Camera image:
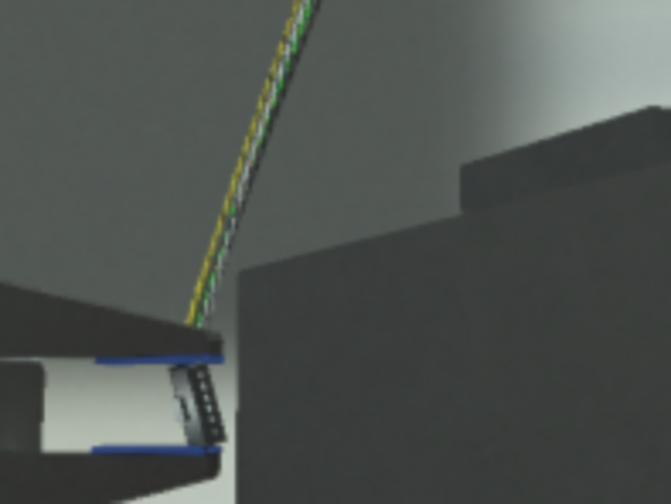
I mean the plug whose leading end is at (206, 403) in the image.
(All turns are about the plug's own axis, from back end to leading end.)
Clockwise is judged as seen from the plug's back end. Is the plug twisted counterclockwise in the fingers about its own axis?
no
